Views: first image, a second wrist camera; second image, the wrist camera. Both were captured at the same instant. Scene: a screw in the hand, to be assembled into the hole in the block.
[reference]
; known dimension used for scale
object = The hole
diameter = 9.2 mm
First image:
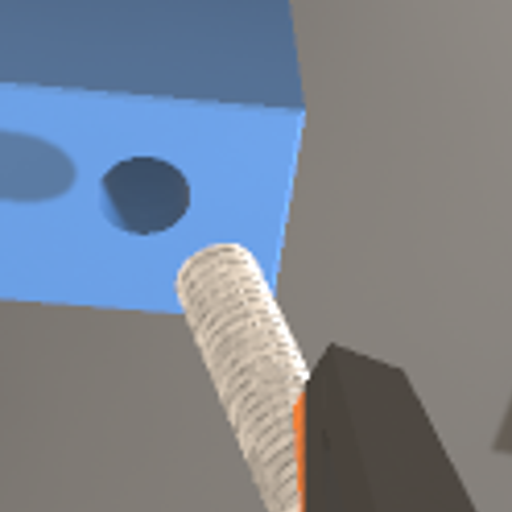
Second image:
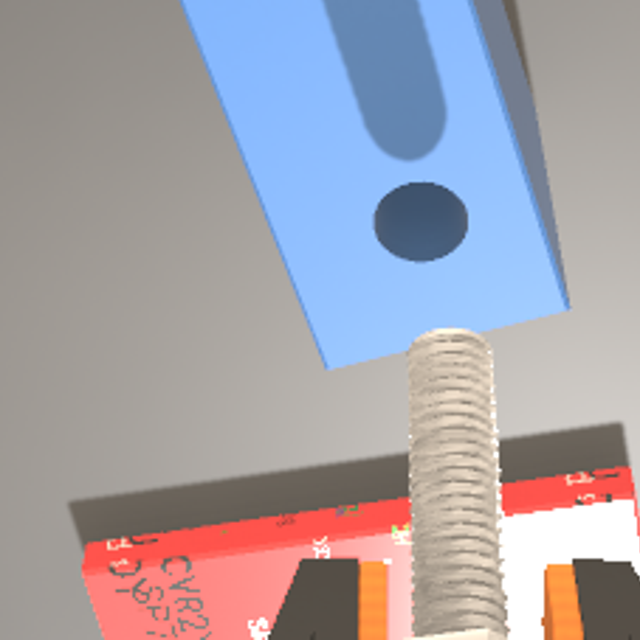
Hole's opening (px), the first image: [143, 196]
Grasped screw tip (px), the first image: [214, 273]
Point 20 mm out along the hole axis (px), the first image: [141, 329]
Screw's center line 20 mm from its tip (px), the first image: [290, 441]
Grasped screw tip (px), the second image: [449, 350]
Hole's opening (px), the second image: [420, 222]
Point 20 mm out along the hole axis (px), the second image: [426, 350]
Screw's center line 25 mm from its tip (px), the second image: [459, 610]
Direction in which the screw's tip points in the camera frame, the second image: [0.00, -0.68, 0.74]
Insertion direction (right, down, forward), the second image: [0.00, -0.42, 0.91]
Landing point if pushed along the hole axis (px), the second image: [445, 275]
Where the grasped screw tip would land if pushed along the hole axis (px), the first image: [211, 197]

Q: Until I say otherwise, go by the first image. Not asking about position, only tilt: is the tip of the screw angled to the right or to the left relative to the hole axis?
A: Left

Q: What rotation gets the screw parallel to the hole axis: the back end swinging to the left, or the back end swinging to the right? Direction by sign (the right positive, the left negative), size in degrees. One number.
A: -16

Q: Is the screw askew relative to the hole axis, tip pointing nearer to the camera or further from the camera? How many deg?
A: Nearer, 8°

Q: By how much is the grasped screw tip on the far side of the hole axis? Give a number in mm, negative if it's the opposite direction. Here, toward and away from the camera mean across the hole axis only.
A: 0.4

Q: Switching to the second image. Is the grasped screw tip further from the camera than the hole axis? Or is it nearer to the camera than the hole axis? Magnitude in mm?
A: Further, 6.3 mm

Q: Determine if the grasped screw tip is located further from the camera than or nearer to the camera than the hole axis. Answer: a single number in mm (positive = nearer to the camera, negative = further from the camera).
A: -6.3
